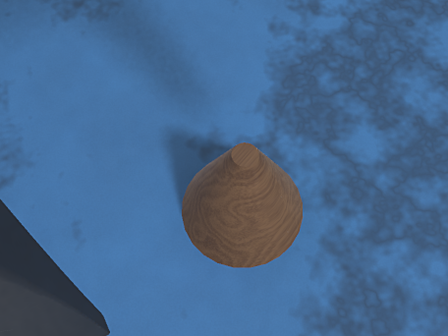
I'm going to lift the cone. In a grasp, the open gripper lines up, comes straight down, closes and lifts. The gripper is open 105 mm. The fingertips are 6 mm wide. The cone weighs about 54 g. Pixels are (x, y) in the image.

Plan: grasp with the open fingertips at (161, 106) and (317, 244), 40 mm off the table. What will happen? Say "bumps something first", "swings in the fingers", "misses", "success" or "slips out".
success
